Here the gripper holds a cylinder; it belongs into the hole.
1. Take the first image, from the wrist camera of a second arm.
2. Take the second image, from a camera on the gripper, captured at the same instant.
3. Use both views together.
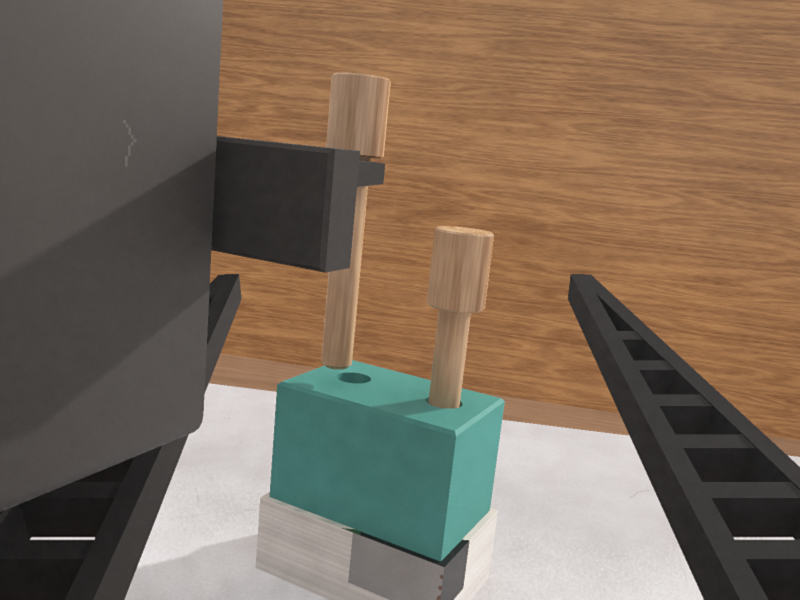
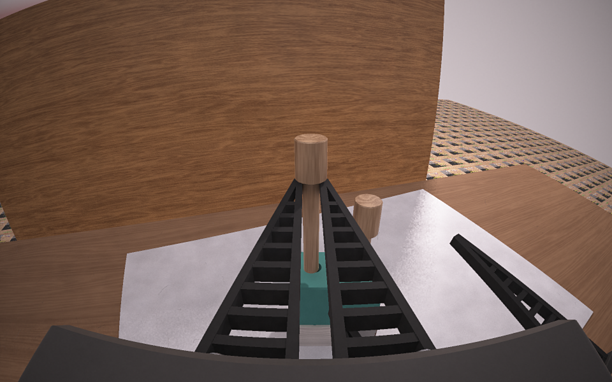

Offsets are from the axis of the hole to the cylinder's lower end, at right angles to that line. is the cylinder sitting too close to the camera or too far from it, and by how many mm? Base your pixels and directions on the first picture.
too close to the camera, 6.2 mm
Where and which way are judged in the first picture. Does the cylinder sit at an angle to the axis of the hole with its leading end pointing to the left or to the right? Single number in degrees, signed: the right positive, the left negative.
0
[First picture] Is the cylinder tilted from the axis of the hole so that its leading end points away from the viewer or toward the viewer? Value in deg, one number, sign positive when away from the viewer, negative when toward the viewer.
-1
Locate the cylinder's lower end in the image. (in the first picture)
(336, 366)
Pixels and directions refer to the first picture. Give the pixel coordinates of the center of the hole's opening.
(353, 377)
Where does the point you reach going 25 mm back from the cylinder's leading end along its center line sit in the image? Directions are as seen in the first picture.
(343, 279)
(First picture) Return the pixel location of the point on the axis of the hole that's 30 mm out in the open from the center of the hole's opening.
(362, 276)
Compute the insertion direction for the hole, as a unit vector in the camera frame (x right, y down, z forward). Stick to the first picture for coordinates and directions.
[-0.10, 0.97, 0.21]
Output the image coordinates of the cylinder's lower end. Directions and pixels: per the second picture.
(311, 270)
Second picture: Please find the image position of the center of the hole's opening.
(313, 267)
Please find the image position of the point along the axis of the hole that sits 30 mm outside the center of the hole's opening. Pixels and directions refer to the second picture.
(314, 227)
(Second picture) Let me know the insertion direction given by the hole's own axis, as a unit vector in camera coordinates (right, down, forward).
[0.00, 0.89, 0.46]
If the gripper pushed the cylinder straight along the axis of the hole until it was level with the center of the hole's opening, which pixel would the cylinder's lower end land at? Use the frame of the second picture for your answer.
(311, 276)
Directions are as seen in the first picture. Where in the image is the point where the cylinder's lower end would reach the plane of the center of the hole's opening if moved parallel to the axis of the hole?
(334, 382)
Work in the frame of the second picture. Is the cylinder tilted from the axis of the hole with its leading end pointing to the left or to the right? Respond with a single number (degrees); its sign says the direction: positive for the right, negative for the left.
1
